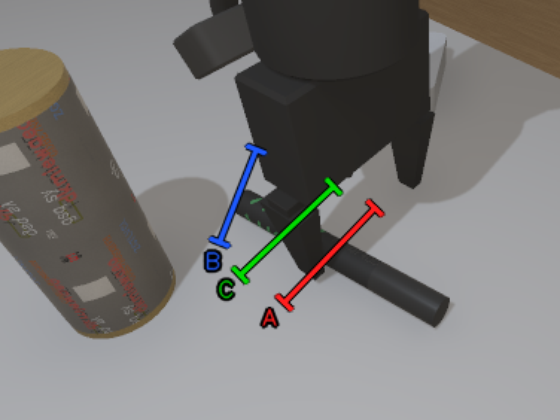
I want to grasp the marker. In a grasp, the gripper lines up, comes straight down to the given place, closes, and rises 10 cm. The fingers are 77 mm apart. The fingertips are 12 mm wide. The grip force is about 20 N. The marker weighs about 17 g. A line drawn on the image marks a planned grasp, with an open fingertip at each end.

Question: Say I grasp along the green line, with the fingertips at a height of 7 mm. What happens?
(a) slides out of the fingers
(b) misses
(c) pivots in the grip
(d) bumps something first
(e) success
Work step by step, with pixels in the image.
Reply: Open fingertips: [240, 275] and [333, 186]
Way in: clear.
The fingers overlap it by 9 mm from their tips.
Width at the pads: 15 mm
Once gripped, the pads press on it head-on.
Weight: about 17 g
Center of mass: [333, 252], 33 mm horizontally from the middle of where it's gripped
The pads can hold that.
Answer: e
